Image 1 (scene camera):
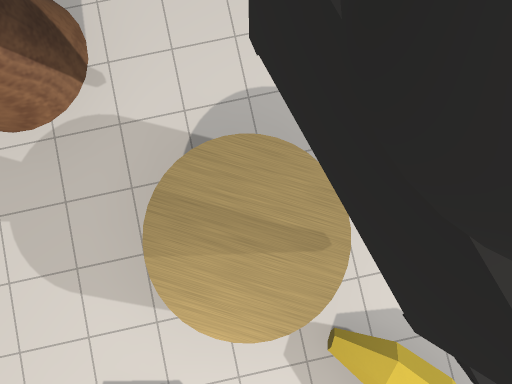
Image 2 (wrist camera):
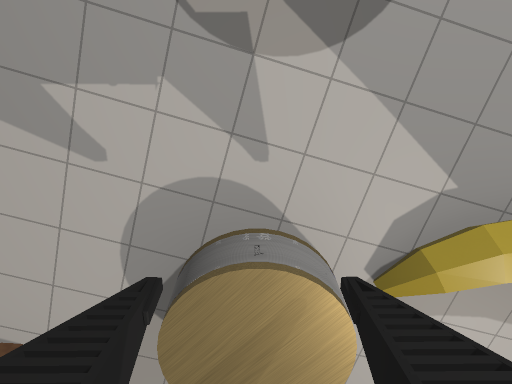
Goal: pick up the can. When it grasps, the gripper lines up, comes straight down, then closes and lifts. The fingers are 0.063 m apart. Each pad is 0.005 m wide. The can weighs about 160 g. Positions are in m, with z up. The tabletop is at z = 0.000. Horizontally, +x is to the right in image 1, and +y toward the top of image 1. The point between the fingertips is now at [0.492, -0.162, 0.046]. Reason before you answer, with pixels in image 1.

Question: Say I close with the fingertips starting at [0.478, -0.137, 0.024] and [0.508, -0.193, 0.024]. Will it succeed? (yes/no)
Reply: Open fingertips: [301, 127] and [371, 253]
Their height above the table: 0.024 m
Way in: clear.
The fingers overlap it by 0.011 m from their tips.
They only catch its edge, so the first finger pushes it aside.
Answer: no
